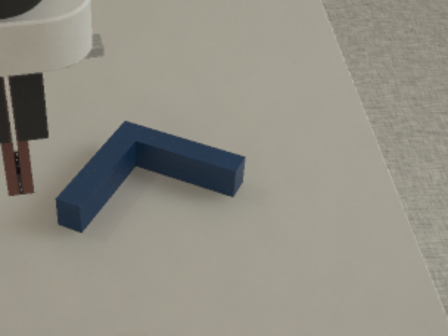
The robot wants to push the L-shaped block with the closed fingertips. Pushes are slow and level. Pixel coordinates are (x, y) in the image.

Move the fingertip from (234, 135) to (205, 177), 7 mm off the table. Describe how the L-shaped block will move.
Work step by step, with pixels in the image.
In the image, it goes mostly down.
The center of mass is at (142, 168). Projected to the push's height, it's at (142, 173).
The push's line passes right of the center of mass.
Pushing down, right of the center of mass, turns it clockwise.
Answer: It slides, and turns clockwise by about 20° (seen from above).
